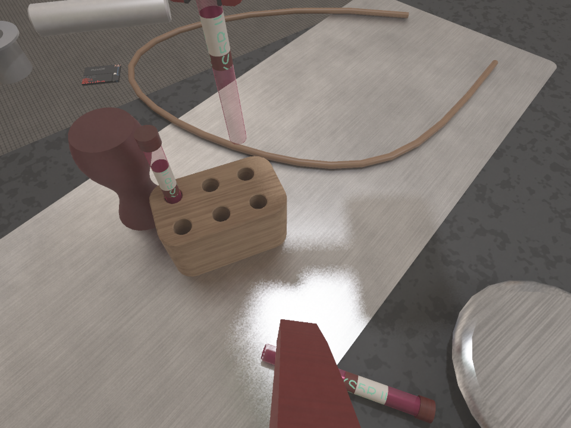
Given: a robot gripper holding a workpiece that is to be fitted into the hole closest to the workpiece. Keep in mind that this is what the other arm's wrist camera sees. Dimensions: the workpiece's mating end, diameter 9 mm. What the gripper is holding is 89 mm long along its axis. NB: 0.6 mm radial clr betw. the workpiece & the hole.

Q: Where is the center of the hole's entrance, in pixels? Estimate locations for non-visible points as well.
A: [245, 173]

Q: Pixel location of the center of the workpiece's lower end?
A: [238, 139]

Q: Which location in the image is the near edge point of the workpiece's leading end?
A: [239, 144]

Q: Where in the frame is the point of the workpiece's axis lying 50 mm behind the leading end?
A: [219, 51]

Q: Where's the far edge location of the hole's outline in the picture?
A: [244, 167]

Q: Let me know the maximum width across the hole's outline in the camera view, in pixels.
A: 17 px

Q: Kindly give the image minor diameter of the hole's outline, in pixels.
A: 13 px

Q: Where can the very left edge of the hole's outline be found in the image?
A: [237, 174]

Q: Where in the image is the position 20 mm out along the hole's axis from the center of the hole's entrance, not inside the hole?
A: [242, 150]

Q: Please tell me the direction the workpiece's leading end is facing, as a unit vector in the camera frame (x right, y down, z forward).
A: [0.05, 0.55, 0.83]

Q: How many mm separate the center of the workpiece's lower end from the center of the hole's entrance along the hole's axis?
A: 30.3 mm

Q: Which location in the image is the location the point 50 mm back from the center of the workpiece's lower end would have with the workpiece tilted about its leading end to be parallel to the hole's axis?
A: [225, 52]

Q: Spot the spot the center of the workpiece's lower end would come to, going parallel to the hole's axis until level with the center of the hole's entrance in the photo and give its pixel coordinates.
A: [243, 175]

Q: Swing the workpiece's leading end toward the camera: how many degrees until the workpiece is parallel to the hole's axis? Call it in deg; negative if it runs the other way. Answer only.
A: -1

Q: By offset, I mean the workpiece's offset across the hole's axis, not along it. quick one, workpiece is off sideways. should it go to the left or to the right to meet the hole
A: to the right

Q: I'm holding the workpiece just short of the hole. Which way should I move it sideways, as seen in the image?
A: Right.

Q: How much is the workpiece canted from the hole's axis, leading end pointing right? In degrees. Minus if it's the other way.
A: 3
